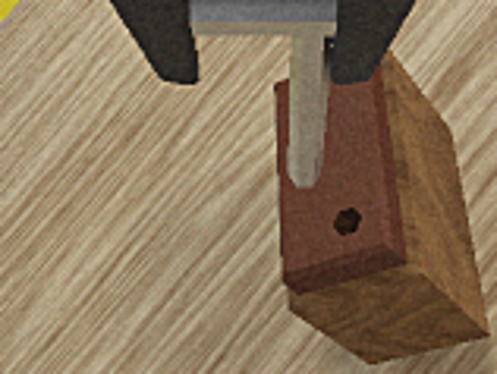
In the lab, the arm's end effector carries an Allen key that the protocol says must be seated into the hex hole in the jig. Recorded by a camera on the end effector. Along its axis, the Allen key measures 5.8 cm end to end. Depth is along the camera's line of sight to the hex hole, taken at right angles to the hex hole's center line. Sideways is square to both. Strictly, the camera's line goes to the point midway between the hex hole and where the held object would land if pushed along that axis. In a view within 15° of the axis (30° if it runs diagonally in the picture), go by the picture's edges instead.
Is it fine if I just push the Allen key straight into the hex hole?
No. Swing the Allen key's tail end 21° toward the bottom of the picture and 24° to the far side, pivoting on its tip. Turn it 3° counterclockwise, as seen from its tail end. Shift the Allen key 1.3 mm toward the bottom of the picture and 0.9 mm to the near side. Then push it straight in.
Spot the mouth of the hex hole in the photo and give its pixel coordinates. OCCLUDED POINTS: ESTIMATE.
[347, 221]
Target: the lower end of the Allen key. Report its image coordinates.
[304, 174]
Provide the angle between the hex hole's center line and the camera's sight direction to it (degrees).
38
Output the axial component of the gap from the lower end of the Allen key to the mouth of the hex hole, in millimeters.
20.7
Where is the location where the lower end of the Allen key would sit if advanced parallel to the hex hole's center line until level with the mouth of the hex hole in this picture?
[348, 215]
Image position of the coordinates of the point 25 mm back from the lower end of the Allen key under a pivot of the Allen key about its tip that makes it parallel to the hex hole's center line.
[240, 116]
